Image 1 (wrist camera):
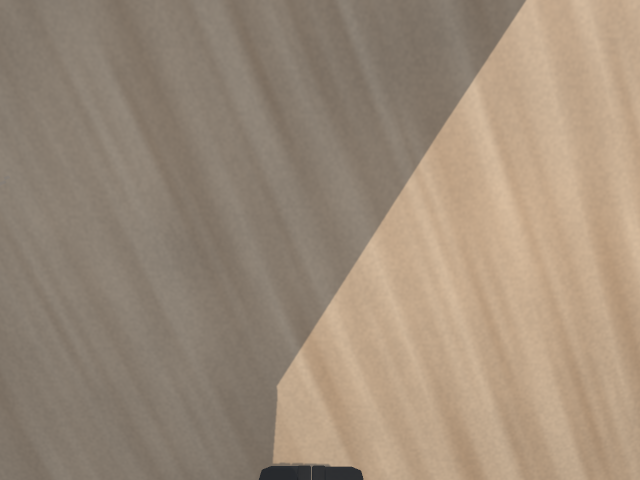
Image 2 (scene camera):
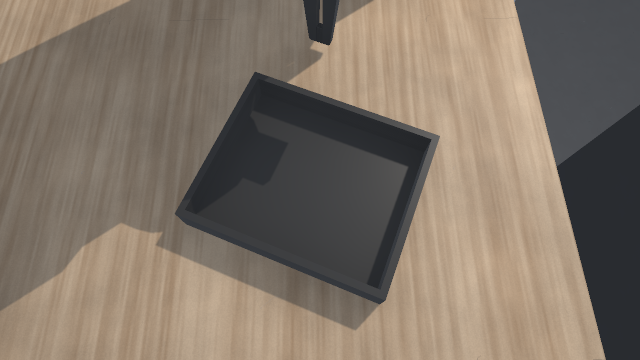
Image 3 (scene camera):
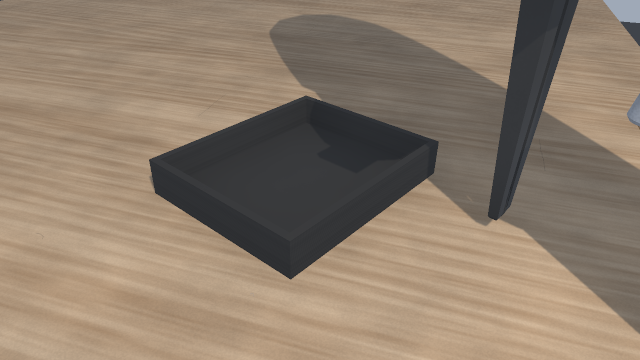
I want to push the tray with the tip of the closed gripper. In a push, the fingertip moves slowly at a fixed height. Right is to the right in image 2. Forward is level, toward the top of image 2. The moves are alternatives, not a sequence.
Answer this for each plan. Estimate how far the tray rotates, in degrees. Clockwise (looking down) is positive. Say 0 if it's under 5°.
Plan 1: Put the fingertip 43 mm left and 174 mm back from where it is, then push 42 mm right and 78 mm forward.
0
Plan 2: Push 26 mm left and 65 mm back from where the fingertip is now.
-10
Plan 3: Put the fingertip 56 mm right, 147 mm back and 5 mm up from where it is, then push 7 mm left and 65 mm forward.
-19
